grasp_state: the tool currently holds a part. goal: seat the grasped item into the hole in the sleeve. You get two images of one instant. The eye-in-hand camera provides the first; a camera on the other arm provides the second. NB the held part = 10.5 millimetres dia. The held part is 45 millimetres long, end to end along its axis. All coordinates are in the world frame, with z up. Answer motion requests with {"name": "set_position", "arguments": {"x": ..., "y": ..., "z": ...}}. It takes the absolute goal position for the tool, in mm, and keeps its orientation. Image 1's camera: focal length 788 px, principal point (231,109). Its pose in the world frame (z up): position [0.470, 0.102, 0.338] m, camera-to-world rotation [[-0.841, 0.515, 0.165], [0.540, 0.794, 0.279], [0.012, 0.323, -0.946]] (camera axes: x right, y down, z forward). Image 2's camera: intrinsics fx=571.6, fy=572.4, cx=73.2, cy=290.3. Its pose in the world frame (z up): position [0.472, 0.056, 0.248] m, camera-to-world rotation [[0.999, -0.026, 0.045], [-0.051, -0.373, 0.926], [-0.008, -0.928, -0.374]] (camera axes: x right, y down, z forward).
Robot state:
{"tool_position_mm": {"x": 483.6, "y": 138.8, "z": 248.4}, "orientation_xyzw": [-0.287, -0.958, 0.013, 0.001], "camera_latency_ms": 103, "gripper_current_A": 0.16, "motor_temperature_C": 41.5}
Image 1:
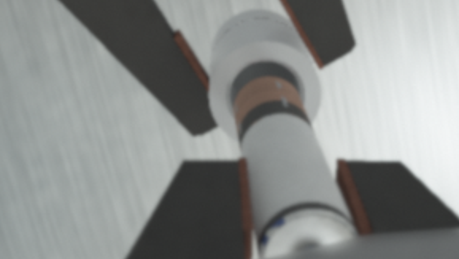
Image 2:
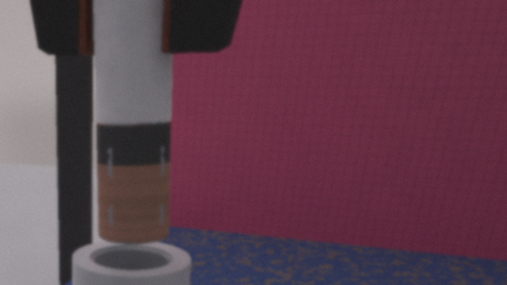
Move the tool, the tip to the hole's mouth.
{"name": "set_position", "arguments": {"x": 483.2, "y": 137.9, "z": 245.6}}
